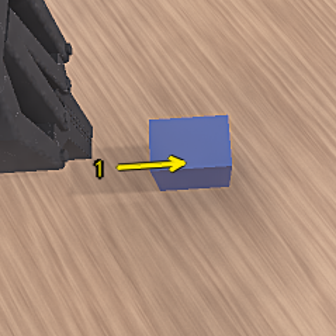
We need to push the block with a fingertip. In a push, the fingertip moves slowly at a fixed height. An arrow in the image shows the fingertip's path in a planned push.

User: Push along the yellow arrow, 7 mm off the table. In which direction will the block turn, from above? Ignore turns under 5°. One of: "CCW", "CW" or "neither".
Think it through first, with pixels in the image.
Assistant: The push goes from [119, 167] to [182, 163].
In the image, it goes mostly right.
The center of mass is at [191, 155]. Projected to the push's height, it's at [192, 162].
The push's line passes through the center of mass.
Pushing right, through the center of mass, slides it with almost no turn.
Answer: neither
